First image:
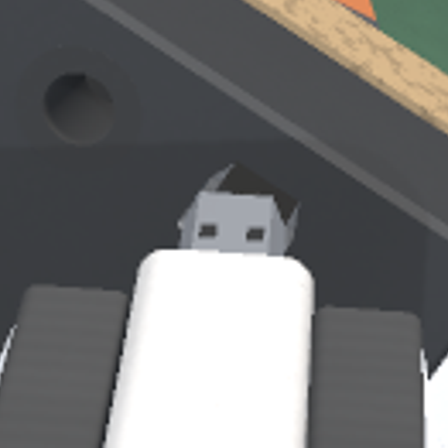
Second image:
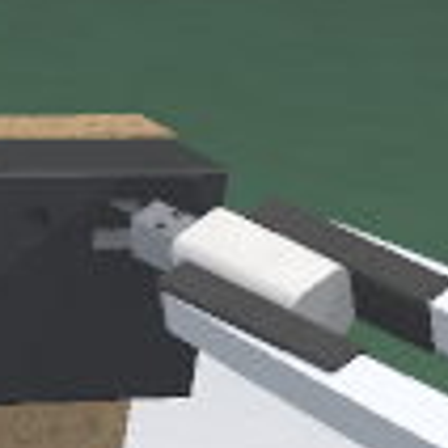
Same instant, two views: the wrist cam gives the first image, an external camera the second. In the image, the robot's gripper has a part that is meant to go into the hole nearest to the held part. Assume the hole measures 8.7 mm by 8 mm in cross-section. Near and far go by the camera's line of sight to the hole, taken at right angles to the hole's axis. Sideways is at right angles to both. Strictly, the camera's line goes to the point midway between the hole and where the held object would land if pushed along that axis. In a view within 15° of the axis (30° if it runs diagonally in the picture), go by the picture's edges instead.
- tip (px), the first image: [234, 232]
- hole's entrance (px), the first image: [243, 218]
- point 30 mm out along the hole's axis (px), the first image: [140, 378]
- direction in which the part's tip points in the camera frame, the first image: [0.06, -0.51, 0.86]
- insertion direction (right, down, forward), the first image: [0.23, -0.33, 0.91]
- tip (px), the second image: [146, 225]
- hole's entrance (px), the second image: [118, 224]
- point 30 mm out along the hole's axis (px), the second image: [219, 281]
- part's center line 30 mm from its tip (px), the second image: [282, 292]
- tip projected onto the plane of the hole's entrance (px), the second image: [120, 211]
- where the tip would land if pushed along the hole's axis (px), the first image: [257, 196]
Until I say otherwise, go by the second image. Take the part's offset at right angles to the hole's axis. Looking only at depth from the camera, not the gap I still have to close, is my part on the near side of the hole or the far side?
It's on the near side.
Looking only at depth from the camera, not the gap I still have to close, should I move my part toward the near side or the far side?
Toward the far side.
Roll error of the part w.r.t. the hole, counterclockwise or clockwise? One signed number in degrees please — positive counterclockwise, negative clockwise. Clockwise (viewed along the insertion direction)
27
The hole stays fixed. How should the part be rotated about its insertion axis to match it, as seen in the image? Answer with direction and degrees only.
clockwise 27 degrees
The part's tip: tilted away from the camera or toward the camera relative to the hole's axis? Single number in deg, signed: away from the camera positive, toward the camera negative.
-14
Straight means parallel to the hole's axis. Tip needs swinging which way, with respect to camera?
Away from the camera.
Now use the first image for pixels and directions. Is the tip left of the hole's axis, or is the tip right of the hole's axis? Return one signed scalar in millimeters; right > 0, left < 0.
1.2
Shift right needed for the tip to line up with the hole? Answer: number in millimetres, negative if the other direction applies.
-1.2
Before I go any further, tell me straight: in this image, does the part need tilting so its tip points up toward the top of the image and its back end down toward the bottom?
No
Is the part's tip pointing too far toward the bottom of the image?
No
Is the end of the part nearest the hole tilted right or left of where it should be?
left
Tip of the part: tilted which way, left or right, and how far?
10° to the left
